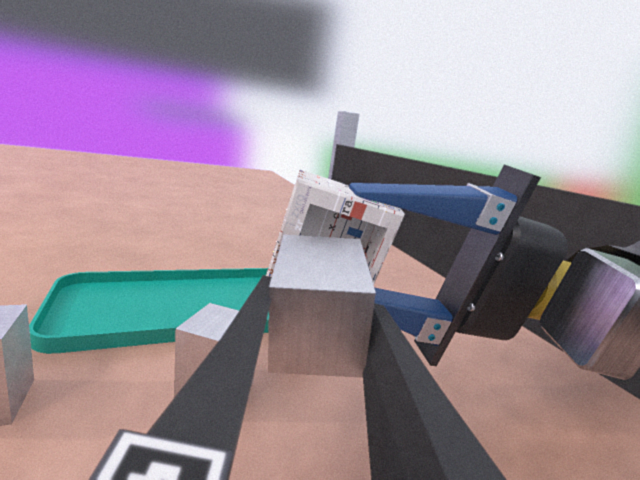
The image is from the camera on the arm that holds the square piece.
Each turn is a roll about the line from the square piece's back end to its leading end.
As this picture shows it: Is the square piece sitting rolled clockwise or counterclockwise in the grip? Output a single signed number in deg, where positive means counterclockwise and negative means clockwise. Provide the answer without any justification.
12
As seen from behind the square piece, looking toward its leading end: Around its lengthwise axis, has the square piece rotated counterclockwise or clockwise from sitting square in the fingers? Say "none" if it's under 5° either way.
counterclockwise
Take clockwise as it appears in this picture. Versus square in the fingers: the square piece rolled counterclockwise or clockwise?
counterclockwise
